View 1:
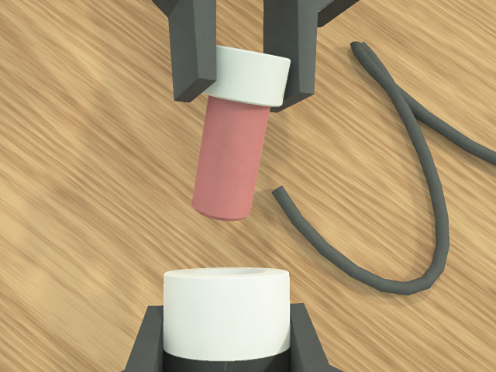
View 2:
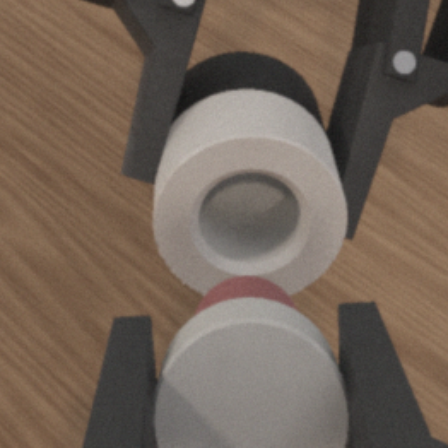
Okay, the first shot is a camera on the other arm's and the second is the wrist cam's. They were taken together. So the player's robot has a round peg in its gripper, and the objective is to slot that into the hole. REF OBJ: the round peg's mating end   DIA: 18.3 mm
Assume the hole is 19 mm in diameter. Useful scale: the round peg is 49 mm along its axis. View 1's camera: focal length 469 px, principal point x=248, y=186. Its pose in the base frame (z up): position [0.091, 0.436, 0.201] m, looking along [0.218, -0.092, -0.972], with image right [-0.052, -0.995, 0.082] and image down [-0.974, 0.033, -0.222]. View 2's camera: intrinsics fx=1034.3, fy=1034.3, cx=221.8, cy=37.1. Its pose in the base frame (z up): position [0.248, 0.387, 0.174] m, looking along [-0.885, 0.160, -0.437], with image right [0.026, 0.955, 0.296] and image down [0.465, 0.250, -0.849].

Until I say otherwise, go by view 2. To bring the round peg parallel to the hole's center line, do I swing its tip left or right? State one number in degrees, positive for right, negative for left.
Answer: 0
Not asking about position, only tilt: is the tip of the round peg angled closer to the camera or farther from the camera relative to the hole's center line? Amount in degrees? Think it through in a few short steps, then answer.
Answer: If it were straight, the round peg would be seen about 36° from end-on
It's seen about 13° from end-on
Its rear end leans 36 - 13 = 23° closer to the camera, so its tip points farther from the camera
Final answer: 23° farther
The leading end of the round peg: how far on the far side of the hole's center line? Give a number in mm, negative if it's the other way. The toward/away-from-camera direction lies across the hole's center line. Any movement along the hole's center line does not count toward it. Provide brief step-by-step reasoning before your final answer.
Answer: View 2: tip at x=246, y=328, hole at x=250, y=223
View 1: tip at x=220, y=211, hole at x=226, y=271
Let g be the gap along the axis, d the offset away from view 2's camera, and s the offset to the right in view 2
s ≈ -2.3 mm
In view 2 it looks 17.4 mm out along the axis: 0.51 g + 0.86 d + 0.01 s = 17.4
In view 1 it looks 18.3 mm out along the axis: 1.0 g + 0.07 d - 0.03 s = 18.3
Solving: g = 17.5 mm, d = 9.9 mm
Final answer: 9.9
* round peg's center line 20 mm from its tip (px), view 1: x=231, y=149
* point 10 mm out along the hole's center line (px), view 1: x=226, y=236
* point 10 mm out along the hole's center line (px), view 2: x=253, y=253
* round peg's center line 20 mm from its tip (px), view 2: x=248, y=359
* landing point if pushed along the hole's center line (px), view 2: x=241, y=270
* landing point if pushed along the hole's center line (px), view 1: x=220, y=269
